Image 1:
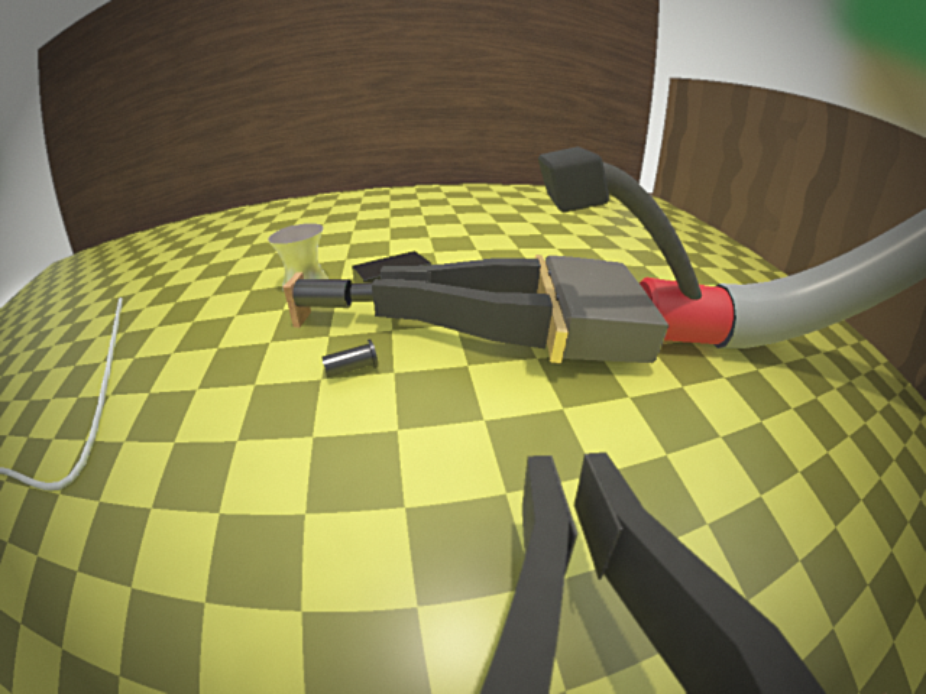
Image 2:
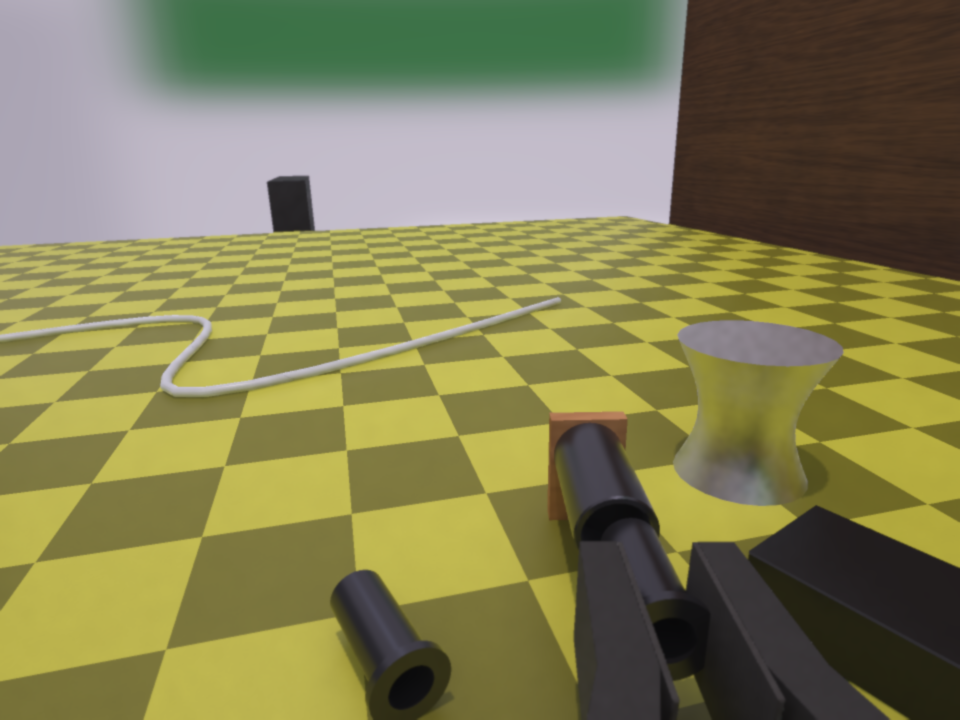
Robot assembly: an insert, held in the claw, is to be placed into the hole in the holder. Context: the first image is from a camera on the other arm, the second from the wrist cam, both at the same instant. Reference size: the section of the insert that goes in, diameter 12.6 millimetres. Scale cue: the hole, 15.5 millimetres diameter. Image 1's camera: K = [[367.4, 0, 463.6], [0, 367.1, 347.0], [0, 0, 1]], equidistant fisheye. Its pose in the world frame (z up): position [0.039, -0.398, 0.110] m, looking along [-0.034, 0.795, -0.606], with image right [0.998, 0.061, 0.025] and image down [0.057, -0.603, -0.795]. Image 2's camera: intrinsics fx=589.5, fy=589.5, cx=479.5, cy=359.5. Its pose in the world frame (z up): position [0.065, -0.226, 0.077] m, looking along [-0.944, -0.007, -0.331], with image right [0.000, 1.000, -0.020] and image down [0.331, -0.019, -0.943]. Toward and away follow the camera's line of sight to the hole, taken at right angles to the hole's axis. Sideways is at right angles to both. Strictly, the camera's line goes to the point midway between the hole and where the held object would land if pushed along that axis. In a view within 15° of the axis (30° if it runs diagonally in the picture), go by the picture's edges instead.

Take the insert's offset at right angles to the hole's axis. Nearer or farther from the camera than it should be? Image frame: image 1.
farther

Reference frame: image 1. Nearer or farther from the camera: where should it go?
nearer

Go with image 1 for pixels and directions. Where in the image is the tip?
[354, 292]

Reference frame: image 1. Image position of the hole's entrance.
[349, 293]

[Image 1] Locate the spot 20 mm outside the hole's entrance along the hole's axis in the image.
[378, 294]

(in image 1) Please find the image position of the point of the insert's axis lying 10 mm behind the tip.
[368, 292]

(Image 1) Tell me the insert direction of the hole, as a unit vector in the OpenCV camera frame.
[-1.00, -0.06, 0.03]

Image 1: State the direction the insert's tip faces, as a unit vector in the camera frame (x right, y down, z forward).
[-1.00, -0.01, 0.08]

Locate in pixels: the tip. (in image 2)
[629, 543]

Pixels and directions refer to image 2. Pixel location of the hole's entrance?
[617, 534]

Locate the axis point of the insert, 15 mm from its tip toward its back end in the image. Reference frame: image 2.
[647, 587]

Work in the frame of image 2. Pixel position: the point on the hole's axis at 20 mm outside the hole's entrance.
[639, 598]

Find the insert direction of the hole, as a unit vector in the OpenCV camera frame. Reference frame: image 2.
[0.00, -0.33, 0.94]

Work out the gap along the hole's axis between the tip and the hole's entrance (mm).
2.9 mm

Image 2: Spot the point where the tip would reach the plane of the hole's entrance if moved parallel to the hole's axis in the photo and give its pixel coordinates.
[626, 535]

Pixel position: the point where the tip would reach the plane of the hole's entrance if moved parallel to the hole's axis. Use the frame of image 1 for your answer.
[350, 292]

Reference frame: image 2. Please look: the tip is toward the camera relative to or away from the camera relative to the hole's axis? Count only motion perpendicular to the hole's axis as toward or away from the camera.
Away

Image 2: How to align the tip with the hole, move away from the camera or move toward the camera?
Toward
